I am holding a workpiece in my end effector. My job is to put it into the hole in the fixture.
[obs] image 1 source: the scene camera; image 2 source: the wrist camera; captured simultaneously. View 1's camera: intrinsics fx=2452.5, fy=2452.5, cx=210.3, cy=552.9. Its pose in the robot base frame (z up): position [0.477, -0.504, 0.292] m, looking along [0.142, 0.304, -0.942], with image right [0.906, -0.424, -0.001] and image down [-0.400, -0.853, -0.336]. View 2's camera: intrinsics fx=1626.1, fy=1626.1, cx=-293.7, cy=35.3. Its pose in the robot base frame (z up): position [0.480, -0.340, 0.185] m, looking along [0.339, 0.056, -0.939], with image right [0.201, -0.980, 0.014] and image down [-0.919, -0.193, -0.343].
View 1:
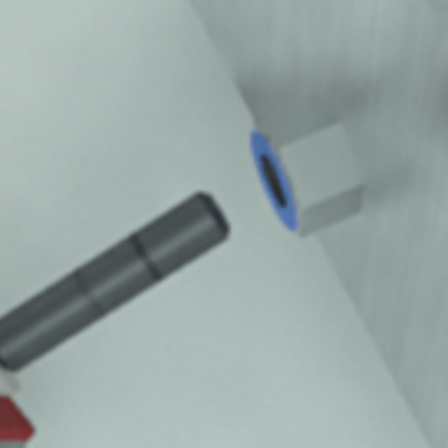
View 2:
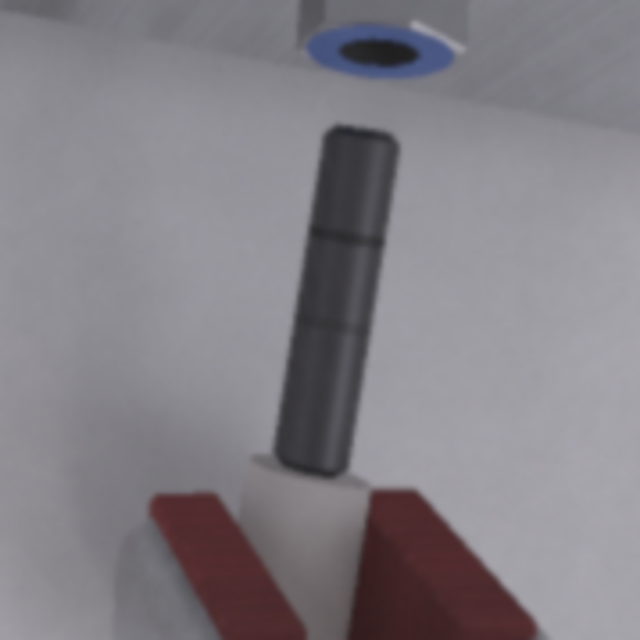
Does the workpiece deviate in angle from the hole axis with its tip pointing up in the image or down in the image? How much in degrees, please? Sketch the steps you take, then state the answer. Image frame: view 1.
Tip at [220, 210]
20 mm back along its center line: [69, 306]
If it were straight, that would be at [54, 280]
The difference has a component of 30.2 px down in the image
At about 9.13 px/mm, that's 30.2 / 9.13 = 3.3 mm
Its back end leans asin(3.3 / 20) = 9° that way, so its tip points up in the image
So: Up, 9°
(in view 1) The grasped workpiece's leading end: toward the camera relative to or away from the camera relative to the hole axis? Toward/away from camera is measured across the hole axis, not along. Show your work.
View 1: tip at [220, 210], hole at [273, 180]
View 2: tip at [363, 128], hole at [378, 52]
Let g be the gap along the axis, d the offset away from view 1's camera, and s the offset downward in view 1
s ≈ 0.7 mm
In view 1 it looks 6.6 mm out along the axis: 0.97 g + 0.22 d = 6.6
In view 2 it looks -0.8 mm across the axis (right is positive): -0.72 d + 0.7 s = -0.8
Solving: g = 6.4 mm, d = 1.8 mm
So: Away
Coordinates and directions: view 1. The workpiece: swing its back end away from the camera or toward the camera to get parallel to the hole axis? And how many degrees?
Toward, 17°
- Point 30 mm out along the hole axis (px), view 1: [23, 285]
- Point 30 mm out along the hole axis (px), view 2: [356, 396]
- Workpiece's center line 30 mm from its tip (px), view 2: [308, 471]
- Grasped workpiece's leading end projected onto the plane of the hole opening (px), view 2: [368, 60]
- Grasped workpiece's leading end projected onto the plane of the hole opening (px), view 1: [272, 188]
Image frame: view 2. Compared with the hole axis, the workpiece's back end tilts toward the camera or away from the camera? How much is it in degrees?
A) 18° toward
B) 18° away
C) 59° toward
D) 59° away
B
